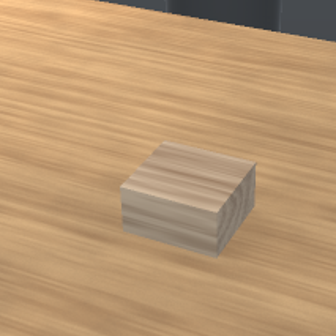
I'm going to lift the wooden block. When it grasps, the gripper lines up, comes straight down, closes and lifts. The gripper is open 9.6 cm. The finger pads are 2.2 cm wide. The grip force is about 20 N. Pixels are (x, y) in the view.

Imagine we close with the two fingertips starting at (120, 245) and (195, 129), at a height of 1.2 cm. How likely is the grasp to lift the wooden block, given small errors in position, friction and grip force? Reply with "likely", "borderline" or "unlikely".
likely
